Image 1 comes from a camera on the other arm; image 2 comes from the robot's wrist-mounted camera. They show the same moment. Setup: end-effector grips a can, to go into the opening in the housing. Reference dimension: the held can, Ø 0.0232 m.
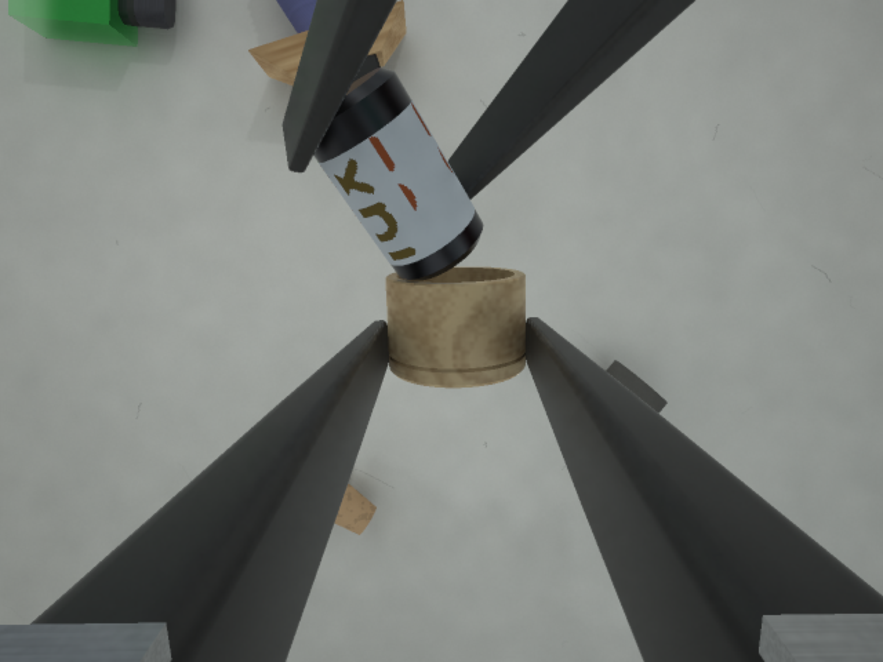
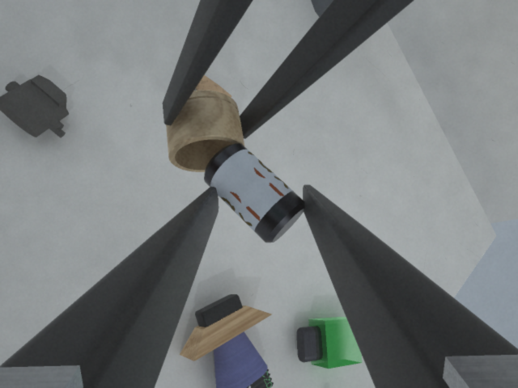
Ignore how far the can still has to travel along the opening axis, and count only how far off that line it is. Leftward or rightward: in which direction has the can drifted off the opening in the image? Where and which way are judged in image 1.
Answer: Leftward
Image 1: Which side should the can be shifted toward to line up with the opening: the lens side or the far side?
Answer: the far side
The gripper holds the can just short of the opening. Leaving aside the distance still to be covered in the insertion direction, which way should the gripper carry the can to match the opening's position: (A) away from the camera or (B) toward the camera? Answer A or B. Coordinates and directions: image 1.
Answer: A
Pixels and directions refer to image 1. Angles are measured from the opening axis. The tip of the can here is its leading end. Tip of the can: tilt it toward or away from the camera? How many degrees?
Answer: Toward, 20°
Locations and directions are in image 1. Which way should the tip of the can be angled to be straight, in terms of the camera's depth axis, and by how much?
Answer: Toward the camera, 20°
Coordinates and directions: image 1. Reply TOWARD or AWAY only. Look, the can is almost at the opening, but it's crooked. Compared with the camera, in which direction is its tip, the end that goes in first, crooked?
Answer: AWAY
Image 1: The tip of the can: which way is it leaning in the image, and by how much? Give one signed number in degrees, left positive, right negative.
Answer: -29°
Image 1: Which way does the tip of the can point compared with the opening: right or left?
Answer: Right
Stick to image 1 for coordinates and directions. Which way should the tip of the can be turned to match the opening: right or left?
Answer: Left
